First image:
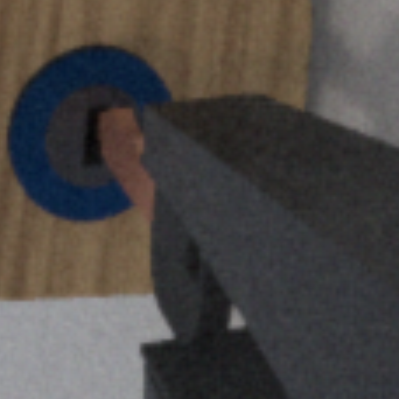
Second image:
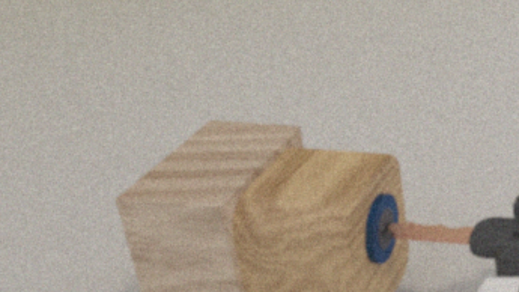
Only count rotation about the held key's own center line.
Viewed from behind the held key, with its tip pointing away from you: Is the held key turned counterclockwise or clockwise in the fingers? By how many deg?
clockwise, 6 deg
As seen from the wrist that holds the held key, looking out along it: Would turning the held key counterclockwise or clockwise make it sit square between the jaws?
counterclockwise
